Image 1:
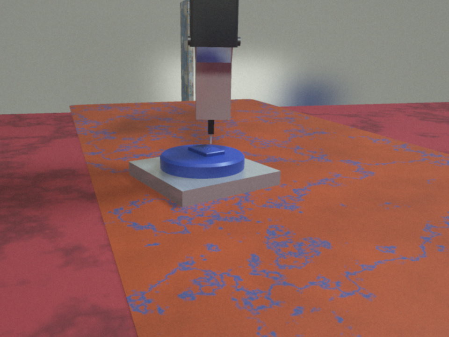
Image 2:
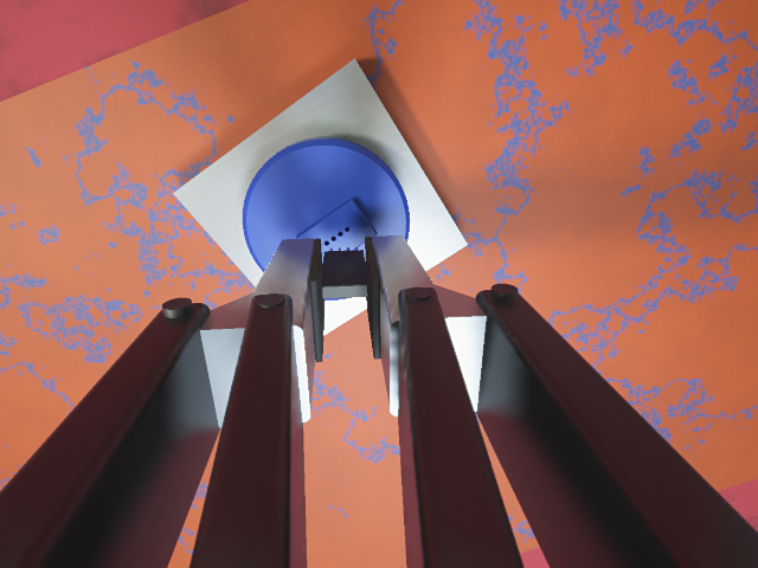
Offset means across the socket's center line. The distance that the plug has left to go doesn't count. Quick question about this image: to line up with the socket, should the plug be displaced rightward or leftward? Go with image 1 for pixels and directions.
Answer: It should be displaced leftward.

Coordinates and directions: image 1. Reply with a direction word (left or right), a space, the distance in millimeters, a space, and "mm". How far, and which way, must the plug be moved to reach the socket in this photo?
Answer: left 3 mm

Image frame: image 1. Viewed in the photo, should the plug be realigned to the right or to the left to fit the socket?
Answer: Left

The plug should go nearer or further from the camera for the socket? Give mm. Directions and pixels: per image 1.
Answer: Nearer, 2 mm.

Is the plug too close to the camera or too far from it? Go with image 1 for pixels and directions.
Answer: Too far
